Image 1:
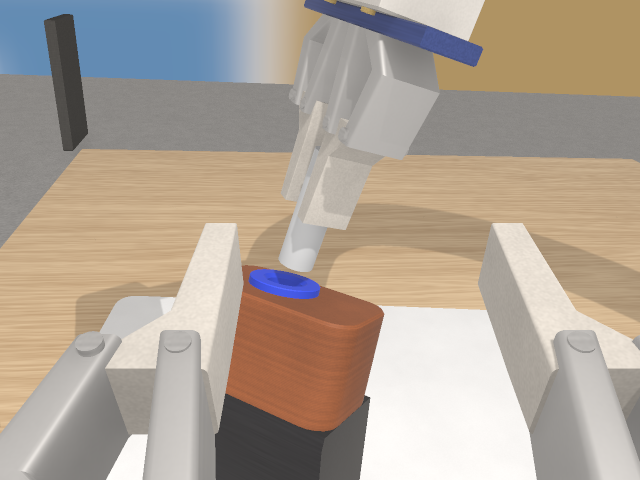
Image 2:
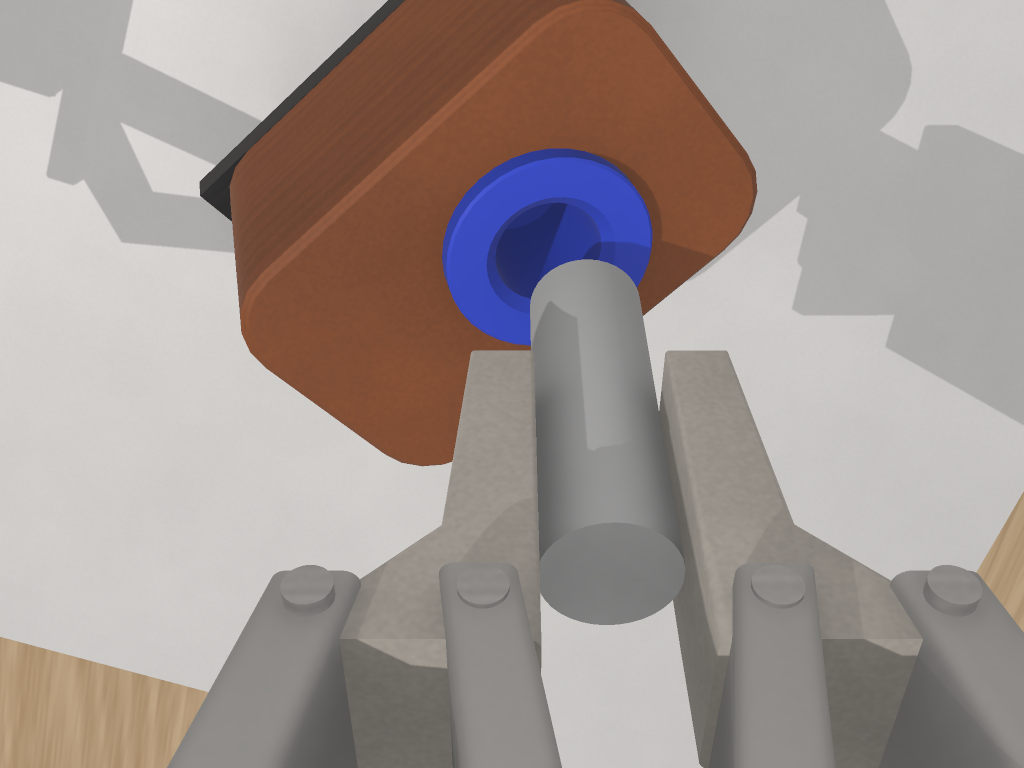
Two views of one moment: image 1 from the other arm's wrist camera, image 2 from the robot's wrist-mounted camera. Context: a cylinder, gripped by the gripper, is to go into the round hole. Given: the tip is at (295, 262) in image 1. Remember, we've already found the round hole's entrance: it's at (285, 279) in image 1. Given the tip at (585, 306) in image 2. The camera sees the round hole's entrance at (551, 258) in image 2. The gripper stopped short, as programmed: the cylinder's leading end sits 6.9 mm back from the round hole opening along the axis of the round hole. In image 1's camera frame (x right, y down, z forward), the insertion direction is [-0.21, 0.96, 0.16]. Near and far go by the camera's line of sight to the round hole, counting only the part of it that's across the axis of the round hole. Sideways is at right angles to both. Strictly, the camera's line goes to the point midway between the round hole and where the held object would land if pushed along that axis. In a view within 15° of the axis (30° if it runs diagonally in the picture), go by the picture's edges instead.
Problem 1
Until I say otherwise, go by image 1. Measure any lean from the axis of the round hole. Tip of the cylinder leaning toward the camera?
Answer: No
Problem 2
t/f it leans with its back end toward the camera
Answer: true
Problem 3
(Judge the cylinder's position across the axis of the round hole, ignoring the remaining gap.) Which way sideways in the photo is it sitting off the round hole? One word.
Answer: right
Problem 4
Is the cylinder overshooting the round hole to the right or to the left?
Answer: right
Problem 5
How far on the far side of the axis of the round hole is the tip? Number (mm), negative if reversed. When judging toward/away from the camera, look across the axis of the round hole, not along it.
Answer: 4.5
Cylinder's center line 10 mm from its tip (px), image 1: (302, 242)
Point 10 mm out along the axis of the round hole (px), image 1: (290, 256)
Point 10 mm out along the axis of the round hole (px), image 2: (571, 294)
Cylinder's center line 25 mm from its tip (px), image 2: (595, 421)
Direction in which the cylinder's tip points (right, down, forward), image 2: [0.00, -0.61, 0.79]
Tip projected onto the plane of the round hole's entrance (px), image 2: (571, 281)
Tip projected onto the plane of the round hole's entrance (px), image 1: (292, 278)
